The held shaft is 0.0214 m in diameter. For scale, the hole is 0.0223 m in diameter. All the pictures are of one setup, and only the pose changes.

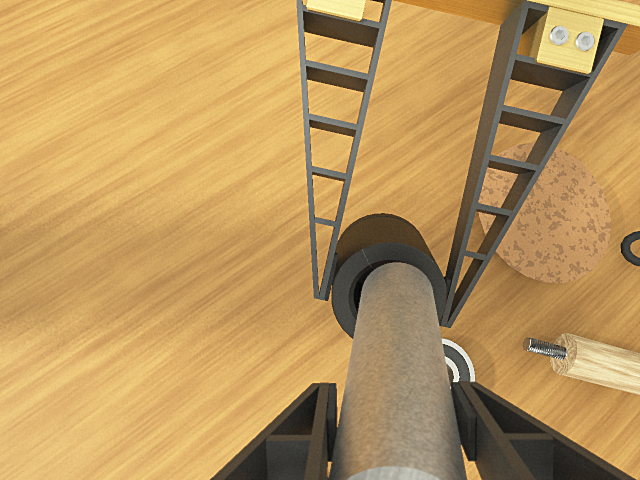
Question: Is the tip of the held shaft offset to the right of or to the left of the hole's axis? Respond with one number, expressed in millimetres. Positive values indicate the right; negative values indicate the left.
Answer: 2.5
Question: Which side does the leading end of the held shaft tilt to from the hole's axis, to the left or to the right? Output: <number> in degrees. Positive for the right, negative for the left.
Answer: 5
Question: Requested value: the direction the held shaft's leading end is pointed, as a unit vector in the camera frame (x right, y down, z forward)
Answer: [0.13, -0.28, 0.95]

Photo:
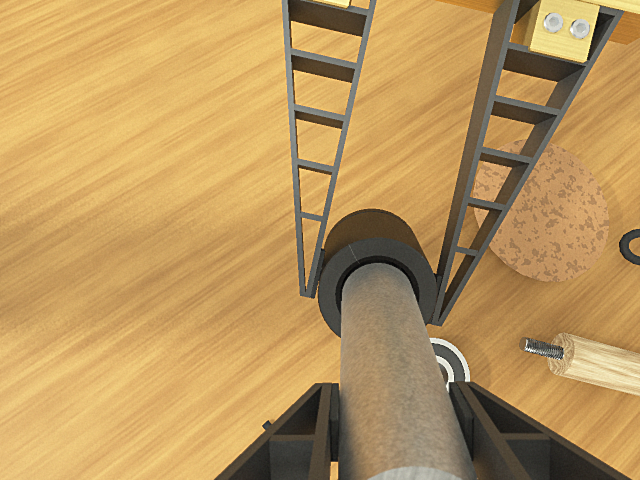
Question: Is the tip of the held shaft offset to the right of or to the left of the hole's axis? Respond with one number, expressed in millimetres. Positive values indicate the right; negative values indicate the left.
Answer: 0.0
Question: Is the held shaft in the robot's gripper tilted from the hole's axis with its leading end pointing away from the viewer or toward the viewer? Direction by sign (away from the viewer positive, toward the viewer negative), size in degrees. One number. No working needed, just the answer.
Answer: 0
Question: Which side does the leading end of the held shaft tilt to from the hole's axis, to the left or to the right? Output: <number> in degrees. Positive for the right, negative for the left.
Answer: 0
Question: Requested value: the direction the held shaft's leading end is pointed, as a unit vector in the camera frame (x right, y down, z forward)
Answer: [0.04, -0.28, 0.96]

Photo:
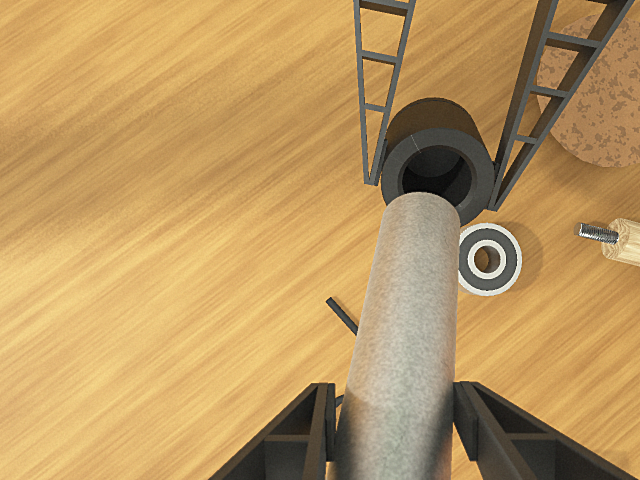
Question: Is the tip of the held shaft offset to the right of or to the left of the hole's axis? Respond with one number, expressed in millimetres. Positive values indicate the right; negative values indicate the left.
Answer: -6.2
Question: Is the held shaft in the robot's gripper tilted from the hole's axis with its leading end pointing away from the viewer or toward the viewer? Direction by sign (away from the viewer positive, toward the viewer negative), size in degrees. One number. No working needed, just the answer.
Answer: -12
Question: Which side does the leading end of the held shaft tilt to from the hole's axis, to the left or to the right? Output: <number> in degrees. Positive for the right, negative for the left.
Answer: 7
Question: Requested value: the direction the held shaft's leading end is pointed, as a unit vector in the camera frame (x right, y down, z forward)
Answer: [0.21, -0.65, 0.73]

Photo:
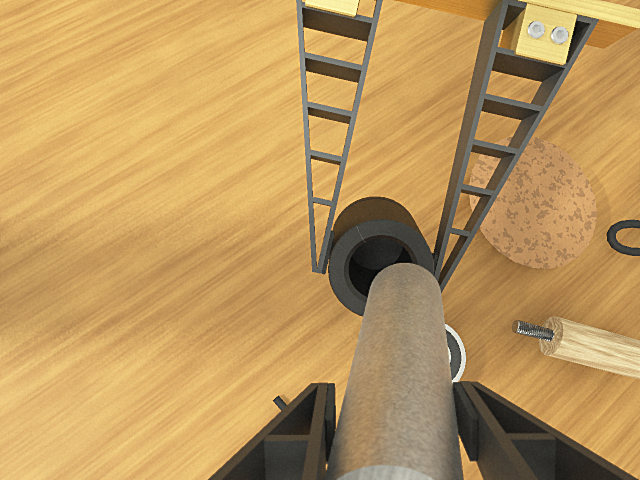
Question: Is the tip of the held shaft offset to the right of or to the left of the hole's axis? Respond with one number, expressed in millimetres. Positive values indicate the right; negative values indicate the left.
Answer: 5.4
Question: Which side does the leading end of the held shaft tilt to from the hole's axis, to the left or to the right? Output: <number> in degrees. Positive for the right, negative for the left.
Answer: 7
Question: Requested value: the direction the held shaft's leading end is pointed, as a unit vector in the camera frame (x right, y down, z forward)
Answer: [0.17, -0.28, 0.95]

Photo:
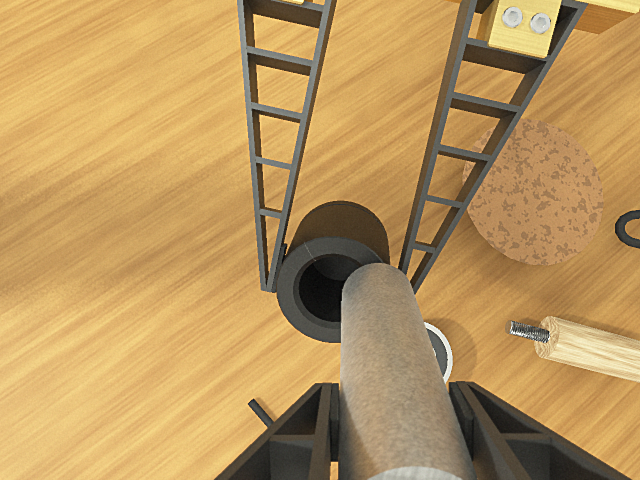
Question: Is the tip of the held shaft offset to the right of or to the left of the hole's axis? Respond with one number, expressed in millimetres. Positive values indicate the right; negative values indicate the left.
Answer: 13.3
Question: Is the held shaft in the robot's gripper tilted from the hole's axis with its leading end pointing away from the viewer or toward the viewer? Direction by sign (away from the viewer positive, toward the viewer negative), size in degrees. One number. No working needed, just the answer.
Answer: 4
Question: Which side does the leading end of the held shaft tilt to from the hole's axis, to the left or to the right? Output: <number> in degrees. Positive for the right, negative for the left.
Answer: -2
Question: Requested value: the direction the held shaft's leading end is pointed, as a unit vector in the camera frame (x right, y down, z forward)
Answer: [0.04, -0.28, 0.96]

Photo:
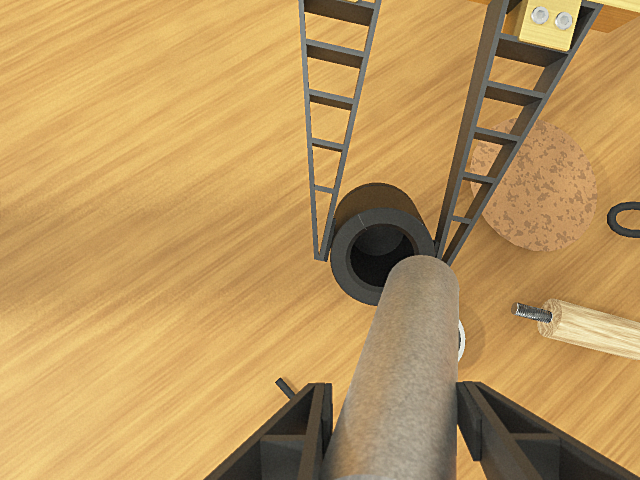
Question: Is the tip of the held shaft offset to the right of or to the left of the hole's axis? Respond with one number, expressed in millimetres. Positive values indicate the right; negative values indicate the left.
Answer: 9.5
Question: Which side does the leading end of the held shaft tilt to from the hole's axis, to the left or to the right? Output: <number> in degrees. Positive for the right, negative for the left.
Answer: 11
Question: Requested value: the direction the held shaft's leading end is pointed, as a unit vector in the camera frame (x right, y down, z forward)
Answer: [0.24, -0.32, 0.92]

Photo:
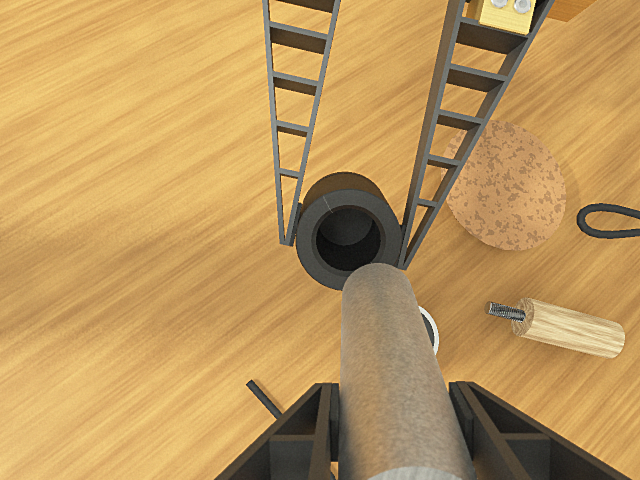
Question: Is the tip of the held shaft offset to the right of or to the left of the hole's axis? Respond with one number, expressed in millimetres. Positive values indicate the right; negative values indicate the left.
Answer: 5.3
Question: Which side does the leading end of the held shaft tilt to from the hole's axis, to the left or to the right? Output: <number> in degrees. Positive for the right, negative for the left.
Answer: 2
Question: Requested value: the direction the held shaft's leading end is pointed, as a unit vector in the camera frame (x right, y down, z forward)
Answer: [0.04, -0.28, 0.96]

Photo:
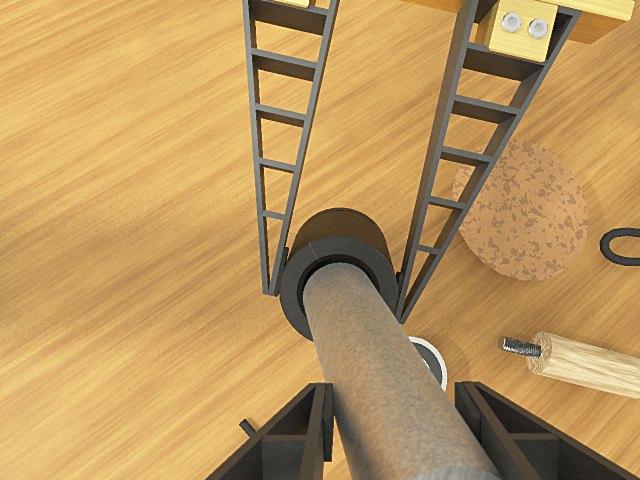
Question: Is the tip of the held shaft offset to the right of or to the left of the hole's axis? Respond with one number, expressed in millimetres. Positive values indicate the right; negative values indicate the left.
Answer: 0.1
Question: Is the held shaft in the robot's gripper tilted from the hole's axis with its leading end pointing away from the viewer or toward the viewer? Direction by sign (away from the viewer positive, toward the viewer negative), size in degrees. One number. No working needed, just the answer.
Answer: 0
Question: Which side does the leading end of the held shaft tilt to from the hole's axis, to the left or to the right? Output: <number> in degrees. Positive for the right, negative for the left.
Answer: -10
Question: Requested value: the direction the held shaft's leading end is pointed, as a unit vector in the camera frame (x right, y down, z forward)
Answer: [-0.14, -0.28, 0.95]
